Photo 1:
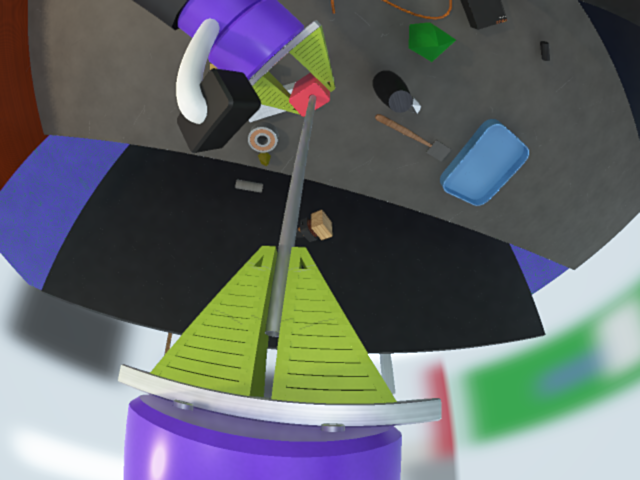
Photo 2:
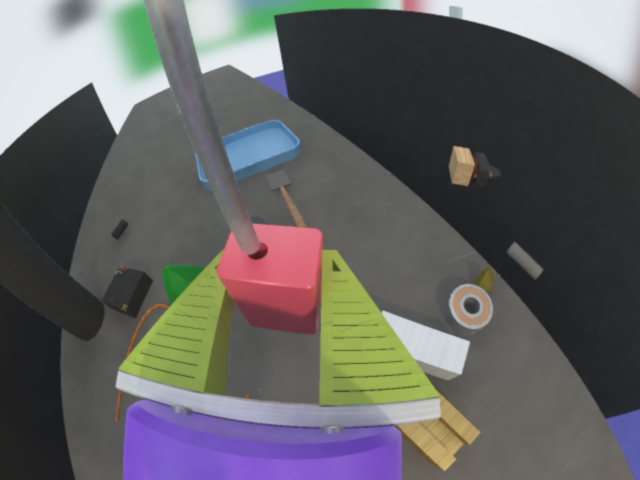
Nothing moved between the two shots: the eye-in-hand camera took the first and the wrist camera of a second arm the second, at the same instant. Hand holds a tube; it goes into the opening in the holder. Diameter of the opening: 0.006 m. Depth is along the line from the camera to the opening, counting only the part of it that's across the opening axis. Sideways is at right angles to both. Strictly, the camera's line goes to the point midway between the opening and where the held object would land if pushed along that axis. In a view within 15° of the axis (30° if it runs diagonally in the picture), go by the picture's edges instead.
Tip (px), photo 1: (313, 97)
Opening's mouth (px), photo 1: (312, 97)
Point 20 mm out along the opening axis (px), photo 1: (310, 109)
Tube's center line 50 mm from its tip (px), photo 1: (307, 126)
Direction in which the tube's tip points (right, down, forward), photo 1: [0.05, -0.78, 0.62]
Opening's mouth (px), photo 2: (257, 250)
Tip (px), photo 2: (250, 246)
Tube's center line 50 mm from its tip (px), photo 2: (176, 49)
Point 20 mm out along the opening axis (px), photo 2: (241, 196)
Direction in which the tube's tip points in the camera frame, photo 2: [0.05, 0.58, 0.81]
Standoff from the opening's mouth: 3 mm
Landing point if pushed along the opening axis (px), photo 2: (252, 252)
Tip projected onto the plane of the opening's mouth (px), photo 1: (313, 96)
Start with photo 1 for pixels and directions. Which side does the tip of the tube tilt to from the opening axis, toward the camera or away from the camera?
Away
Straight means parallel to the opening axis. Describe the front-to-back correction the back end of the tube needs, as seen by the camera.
Leaning away from the camera
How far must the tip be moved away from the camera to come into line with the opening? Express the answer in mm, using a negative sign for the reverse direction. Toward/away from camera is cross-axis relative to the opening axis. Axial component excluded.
+1
